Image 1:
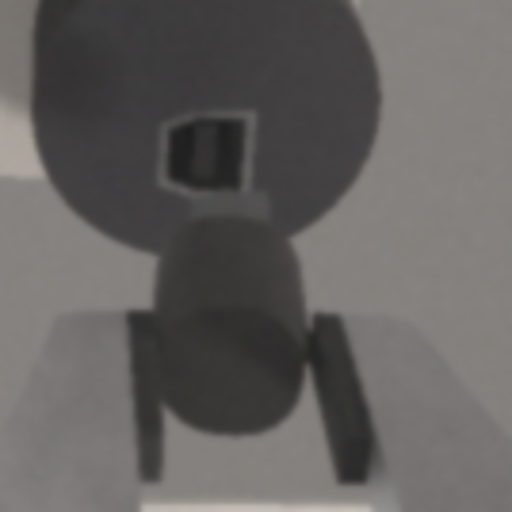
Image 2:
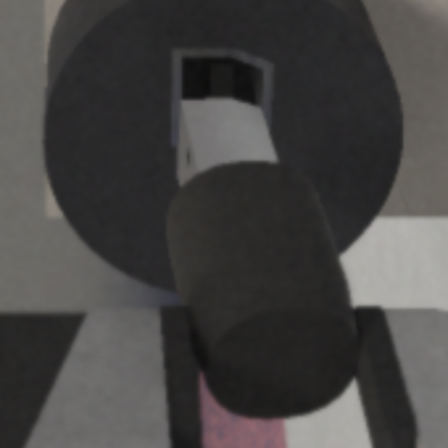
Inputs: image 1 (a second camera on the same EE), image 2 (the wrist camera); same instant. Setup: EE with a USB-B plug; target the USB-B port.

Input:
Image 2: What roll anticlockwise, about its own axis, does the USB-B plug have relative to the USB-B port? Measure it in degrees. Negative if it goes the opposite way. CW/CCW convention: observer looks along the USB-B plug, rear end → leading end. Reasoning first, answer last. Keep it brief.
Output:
Across its leading end, its midline runs from (178, 135) to (258, 131)
Matched to the USB-B port, that would run from (178, 135) to (258, 131)
So it's rolled about 0°
Answer: 0

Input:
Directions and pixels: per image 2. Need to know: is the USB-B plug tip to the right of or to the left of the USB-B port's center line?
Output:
Left

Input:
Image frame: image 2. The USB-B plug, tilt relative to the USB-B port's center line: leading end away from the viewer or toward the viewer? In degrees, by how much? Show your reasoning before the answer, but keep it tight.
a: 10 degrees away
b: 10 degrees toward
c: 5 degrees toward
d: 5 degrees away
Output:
If it were straight, the USB-B plug would be seen about 27° from end-on
It's seen about 37° from end-on
Its rear end leans 37 - 27 = 10° away from the viewer, so its leading end points toward the viewer
Answer: b

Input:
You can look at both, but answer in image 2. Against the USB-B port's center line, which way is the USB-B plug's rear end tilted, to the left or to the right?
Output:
Right

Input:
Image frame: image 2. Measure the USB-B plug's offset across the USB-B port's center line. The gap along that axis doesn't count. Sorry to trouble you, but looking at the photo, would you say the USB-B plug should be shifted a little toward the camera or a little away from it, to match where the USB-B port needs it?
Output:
away

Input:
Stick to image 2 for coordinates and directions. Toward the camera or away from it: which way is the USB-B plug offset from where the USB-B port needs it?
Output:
Toward
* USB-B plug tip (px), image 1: (226, 227)
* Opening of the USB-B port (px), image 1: (205, 154)
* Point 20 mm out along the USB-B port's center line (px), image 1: (223, 263)
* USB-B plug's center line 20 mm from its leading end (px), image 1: (228, 317)
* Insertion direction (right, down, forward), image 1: [0.00, -0.44, 0.90]
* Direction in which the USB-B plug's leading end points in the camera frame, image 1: [0.09, -0.28, 0.96]
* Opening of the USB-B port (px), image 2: (222, 97)
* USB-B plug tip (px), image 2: (218, 133)
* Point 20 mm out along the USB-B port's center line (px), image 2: (239, 196)
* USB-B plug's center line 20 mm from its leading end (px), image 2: (258, 278)
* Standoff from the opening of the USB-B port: 11.2 mm
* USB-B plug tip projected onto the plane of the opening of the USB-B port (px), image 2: (209, 81)
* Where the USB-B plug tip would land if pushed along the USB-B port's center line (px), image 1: (216, 169)

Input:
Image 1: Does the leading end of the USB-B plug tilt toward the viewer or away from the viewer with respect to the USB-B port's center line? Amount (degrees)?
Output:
11 degrees away
